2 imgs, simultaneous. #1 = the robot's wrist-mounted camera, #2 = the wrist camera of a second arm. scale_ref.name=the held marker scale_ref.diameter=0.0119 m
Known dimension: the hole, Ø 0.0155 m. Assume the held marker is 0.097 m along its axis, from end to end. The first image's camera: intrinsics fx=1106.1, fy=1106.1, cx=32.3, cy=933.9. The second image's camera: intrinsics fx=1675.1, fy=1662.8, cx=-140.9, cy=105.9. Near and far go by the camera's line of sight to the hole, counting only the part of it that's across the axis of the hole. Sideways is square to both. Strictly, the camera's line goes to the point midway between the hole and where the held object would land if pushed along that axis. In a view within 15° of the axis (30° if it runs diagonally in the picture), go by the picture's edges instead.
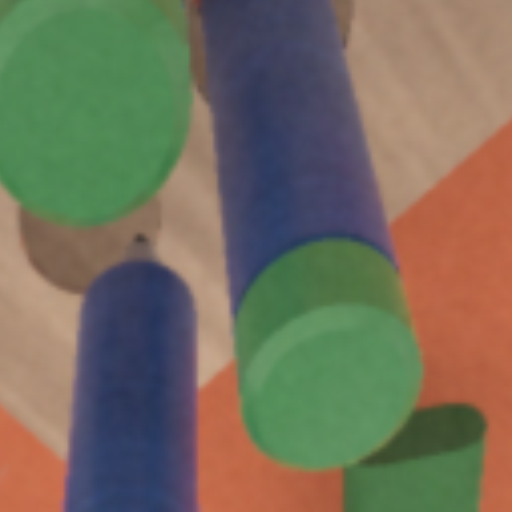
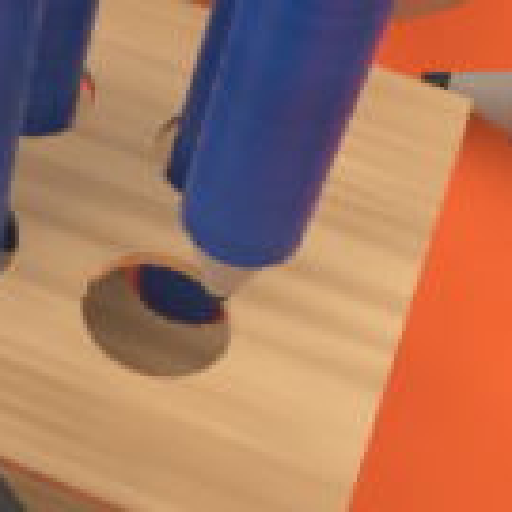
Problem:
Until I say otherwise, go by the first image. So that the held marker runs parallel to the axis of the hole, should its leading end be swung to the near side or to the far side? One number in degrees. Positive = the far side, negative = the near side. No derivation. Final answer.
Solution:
1.4

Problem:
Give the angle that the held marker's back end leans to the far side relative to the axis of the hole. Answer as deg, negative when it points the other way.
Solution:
1.4

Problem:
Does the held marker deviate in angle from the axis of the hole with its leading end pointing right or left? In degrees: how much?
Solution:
right, 1.9 degrees

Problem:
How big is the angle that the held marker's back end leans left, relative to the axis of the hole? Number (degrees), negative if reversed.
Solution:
1.9

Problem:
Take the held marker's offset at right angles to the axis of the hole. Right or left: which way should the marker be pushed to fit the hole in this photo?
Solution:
It should be pushed to the left.

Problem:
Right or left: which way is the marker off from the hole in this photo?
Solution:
It's off to the right.

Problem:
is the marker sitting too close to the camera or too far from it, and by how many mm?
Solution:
too far from the camera, 1 mm
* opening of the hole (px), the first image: (89, 222)
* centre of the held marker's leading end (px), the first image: (140, 239)
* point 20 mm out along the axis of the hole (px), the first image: (87, 327)
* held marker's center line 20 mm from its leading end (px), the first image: (136, 351)
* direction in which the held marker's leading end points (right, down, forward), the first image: [0.07, -0.86, 0.50]
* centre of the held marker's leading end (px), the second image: (213, 302)
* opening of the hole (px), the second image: (157, 313)
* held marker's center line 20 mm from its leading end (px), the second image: (253, 184)
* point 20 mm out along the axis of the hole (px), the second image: (195, 191)
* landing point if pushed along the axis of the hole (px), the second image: (211, 309)
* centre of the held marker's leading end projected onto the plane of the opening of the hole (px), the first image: (140, 233)

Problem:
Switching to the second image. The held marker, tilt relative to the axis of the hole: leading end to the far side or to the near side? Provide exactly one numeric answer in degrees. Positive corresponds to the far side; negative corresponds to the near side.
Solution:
2.3

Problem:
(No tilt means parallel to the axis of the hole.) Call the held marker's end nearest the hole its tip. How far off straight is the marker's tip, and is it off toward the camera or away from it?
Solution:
2.3°, away from the camera
